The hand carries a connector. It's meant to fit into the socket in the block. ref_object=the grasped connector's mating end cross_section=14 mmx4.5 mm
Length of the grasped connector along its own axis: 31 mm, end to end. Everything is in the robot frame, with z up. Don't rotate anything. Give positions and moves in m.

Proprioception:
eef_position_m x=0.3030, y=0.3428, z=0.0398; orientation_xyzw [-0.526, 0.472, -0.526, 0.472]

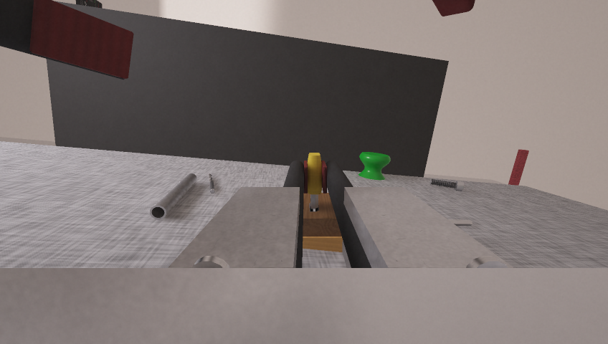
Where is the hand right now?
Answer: x=0.3030, y=0.3428, z=0.0398
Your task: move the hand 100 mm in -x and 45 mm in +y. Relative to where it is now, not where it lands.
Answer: x=-0.1000, y=0.0450, z=0.0000
